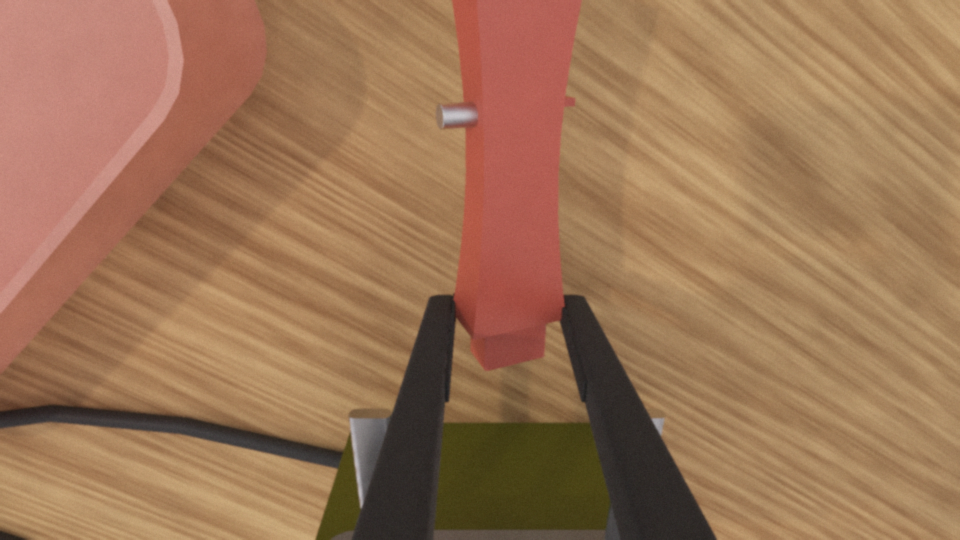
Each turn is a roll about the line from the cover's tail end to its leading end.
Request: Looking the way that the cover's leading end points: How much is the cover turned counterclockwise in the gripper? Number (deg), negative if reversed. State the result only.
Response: 23

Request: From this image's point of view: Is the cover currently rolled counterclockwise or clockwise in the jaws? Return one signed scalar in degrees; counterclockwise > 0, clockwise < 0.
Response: 23
